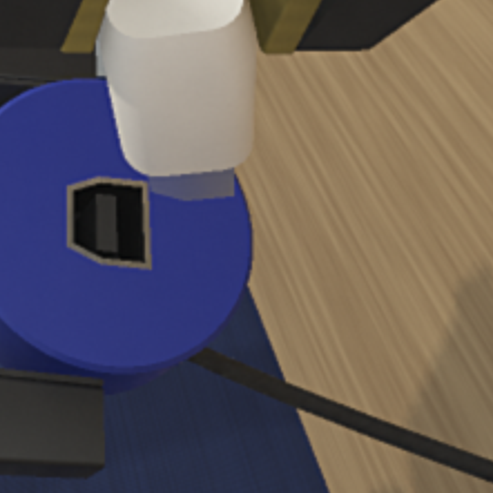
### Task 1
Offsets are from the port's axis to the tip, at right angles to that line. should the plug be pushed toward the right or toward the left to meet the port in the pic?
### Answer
toward the left

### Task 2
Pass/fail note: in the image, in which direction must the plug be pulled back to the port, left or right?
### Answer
Left

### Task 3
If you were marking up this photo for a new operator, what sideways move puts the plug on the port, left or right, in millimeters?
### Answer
Left, 1.7 mm

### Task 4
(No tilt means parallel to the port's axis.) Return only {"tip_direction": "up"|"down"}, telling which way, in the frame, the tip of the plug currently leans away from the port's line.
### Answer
{"tip_direction": "down"}

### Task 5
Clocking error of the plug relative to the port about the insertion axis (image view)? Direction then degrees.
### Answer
CCW 7 deg

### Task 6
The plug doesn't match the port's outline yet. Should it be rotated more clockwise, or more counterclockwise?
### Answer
It should be rotated more clockwise.

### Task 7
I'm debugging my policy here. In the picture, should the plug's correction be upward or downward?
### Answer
Upward

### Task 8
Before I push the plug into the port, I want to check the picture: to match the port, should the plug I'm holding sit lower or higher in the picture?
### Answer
higher

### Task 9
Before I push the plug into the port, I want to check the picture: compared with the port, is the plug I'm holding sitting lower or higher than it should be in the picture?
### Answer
lower

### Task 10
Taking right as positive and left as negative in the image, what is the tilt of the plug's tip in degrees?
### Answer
18°

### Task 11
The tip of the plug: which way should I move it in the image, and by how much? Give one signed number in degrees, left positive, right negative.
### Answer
18°
